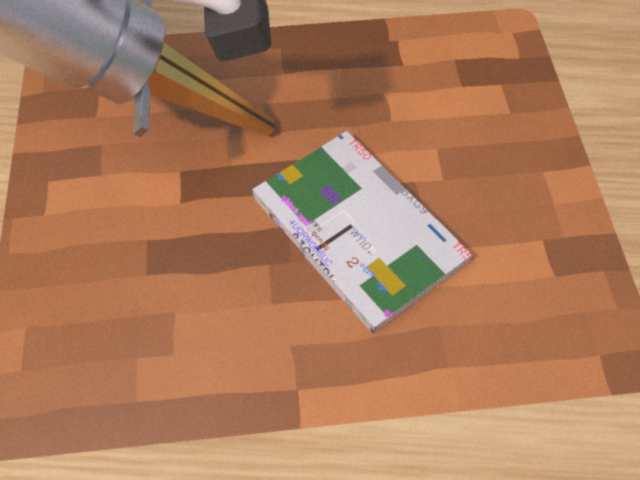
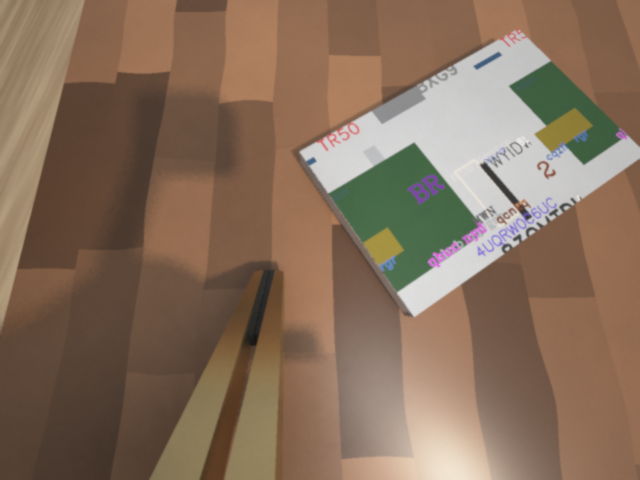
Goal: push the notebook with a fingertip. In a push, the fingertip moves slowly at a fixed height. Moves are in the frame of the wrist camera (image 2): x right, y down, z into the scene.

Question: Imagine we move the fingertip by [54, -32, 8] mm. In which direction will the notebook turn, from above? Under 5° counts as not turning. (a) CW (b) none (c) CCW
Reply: b
